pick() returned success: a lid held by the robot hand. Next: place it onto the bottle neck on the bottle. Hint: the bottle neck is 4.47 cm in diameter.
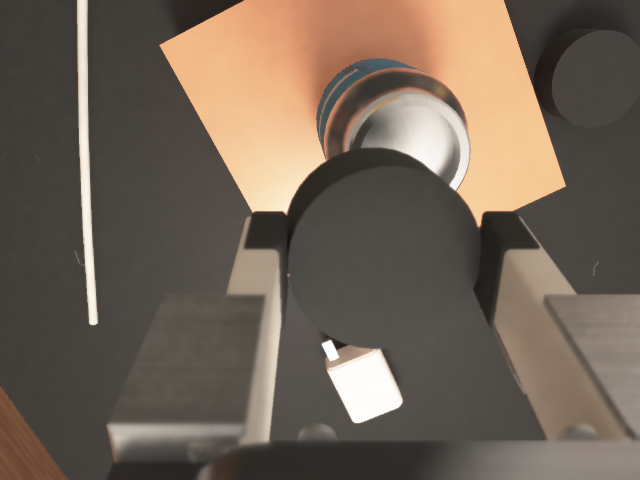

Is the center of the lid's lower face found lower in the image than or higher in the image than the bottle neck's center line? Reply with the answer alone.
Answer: Lower
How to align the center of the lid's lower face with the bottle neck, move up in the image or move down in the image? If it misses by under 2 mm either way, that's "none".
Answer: Up
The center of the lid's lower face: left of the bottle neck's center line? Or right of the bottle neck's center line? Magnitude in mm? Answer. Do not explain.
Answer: Left, 20.5 mm
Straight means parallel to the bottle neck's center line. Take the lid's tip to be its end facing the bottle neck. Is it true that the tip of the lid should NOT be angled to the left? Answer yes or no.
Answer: yes
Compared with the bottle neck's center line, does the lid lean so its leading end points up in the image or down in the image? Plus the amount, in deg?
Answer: Down, 1 degree
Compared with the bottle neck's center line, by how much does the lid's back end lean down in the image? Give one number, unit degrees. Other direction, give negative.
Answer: -1
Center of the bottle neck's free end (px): [410, 157]
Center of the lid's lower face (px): [369, 231]
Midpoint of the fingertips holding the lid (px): [382, 251]
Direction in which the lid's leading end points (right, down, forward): [-0.09, -0.34, 0.94]
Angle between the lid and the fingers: 9 degrees
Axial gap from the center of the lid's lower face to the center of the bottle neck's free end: 42.3 mm
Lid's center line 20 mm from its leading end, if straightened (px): [380, 257]
